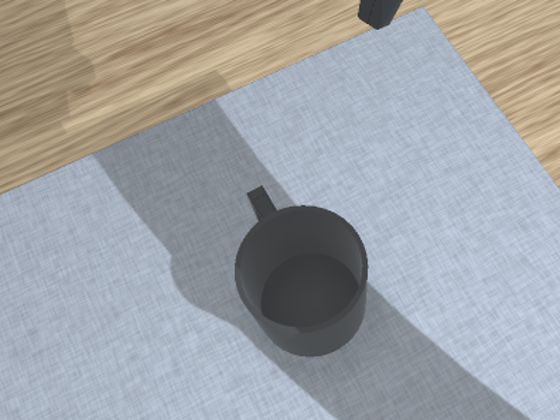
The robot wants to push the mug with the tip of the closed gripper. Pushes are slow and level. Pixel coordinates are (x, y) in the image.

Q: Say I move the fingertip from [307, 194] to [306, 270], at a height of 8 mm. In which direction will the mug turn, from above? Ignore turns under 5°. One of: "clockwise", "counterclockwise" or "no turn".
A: no turn
